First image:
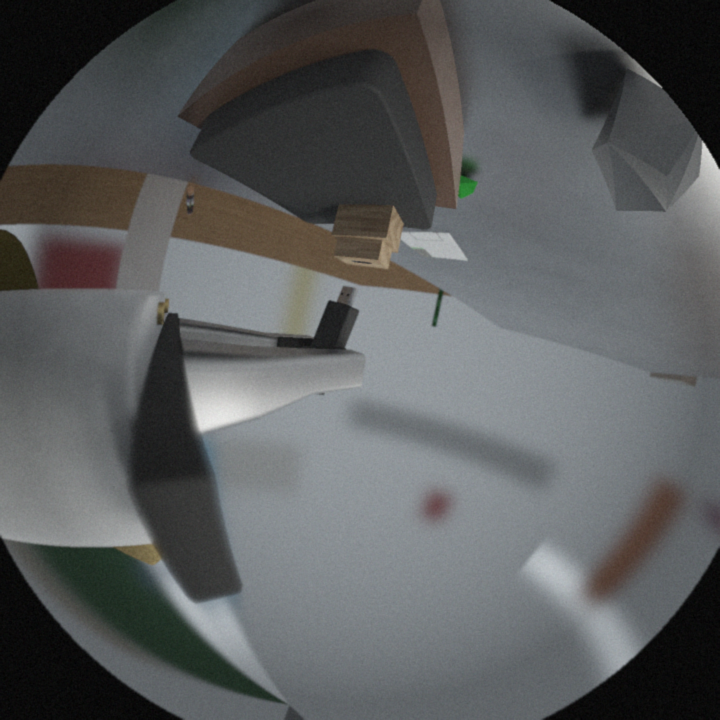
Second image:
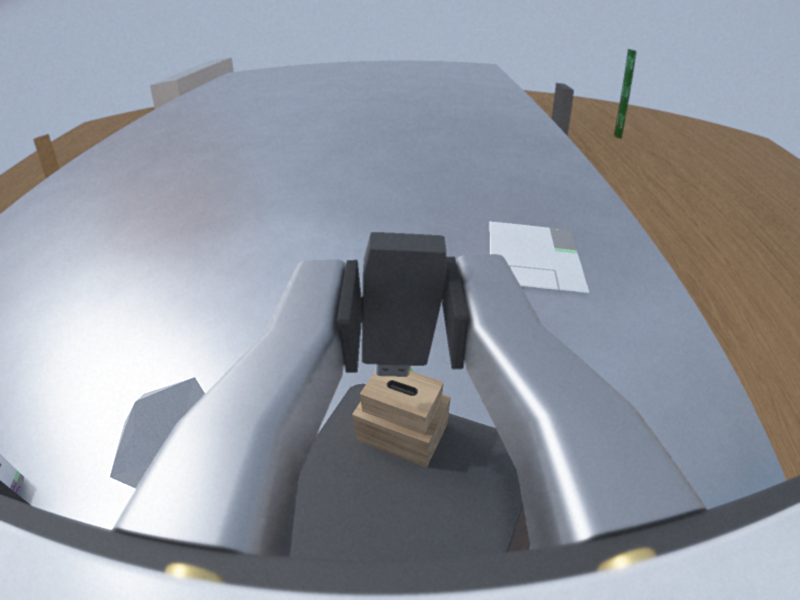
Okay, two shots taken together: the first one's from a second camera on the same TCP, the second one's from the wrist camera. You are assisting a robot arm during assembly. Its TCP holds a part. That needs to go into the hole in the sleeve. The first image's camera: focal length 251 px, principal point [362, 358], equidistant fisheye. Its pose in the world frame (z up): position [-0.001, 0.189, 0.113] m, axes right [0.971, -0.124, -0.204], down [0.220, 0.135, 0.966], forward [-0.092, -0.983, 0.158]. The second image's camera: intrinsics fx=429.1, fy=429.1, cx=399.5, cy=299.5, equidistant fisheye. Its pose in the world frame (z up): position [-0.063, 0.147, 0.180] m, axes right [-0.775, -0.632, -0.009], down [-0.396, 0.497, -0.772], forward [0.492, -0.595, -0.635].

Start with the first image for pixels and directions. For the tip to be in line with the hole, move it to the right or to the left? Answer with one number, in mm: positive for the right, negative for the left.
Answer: 1.9

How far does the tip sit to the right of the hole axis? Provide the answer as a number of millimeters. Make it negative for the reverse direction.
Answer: -1.9

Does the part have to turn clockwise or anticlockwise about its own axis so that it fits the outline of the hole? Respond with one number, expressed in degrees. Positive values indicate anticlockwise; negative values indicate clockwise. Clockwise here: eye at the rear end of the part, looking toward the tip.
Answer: -25

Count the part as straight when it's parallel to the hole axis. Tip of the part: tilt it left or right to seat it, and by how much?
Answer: Left by 10°

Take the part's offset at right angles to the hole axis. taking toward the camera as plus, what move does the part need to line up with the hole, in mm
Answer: -4.6 mm

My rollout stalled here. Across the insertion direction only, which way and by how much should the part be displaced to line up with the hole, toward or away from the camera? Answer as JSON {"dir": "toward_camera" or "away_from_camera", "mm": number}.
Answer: {"dir": "away_from_camera", "mm": 4.6}

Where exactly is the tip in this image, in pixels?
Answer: [350, 287]

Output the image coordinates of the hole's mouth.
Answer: [361, 262]

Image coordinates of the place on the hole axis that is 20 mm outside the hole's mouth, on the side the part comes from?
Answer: [350, 311]

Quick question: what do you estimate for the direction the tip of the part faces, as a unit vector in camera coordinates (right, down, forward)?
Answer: [0.37, -0.92, -0.10]

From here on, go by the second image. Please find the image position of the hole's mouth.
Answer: [402, 387]

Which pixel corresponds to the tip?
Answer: [392, 372]

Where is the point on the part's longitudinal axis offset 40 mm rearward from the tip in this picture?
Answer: [407, 245]

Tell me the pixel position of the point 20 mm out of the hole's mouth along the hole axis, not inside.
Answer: [401, 333]

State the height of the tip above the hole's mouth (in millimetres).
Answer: 11.3 mm

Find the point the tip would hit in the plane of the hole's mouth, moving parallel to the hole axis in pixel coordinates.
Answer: [393, 401]

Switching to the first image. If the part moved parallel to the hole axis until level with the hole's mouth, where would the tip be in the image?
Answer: [357, 258]

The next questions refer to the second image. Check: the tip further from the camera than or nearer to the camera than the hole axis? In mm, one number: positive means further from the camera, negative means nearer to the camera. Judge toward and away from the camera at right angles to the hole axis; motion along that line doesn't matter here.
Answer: -4.3

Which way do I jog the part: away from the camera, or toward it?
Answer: away
